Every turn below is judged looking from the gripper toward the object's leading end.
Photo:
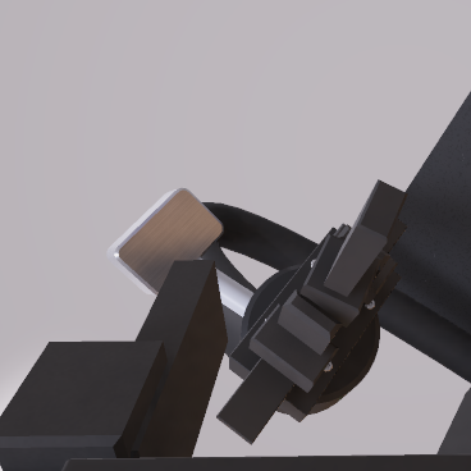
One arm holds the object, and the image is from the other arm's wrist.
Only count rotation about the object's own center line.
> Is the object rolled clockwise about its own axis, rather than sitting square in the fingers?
yes
